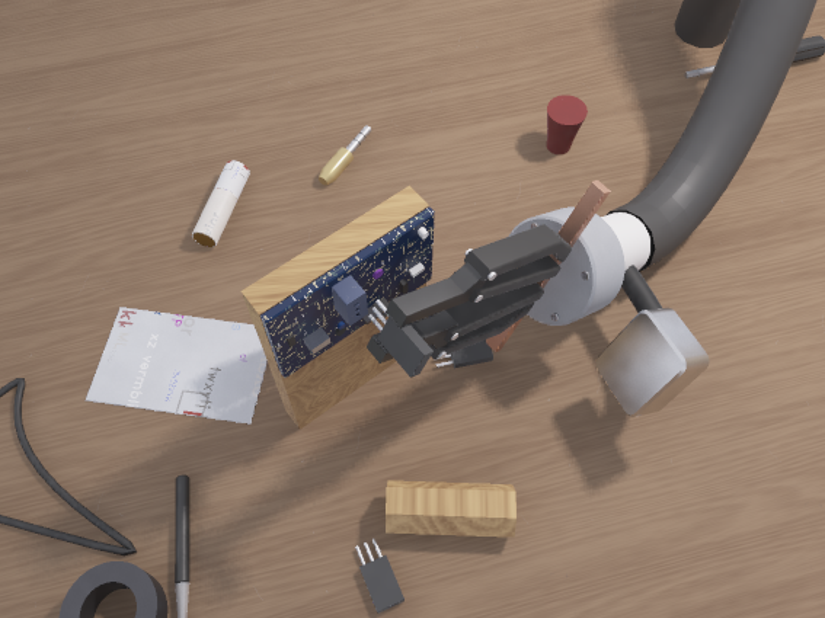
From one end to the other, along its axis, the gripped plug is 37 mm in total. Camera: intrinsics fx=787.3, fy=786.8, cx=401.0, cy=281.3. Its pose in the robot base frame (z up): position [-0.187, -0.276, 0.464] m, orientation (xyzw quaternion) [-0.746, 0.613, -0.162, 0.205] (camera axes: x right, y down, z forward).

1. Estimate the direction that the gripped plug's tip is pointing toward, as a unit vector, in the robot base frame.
[0.66, 0.75, 0.00]
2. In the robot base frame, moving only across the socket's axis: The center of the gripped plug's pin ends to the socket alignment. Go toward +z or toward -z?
-z
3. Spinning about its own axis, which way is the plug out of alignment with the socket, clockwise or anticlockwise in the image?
It's out clockwise.
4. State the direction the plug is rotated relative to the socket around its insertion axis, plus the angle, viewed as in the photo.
clockwise, 29°
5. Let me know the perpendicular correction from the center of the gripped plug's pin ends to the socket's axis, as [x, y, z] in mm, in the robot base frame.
[-4.4, 3.8, -2.3]
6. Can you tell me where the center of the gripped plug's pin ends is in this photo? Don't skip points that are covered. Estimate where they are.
(373, 308)
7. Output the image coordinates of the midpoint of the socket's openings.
(357, 309)
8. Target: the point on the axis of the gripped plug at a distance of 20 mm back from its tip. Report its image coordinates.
(399, 338)
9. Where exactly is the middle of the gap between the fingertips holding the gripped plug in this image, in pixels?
(385, 332)
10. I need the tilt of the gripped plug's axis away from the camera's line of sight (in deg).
66
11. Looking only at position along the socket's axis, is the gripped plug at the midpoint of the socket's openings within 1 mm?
No
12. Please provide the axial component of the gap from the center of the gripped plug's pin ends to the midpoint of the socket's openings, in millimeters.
5.2
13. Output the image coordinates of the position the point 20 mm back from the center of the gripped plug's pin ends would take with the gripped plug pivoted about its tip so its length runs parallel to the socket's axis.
(399, 338)
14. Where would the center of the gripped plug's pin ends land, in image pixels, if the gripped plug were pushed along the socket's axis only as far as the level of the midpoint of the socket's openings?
(367, 300)
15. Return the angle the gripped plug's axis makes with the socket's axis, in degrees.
0
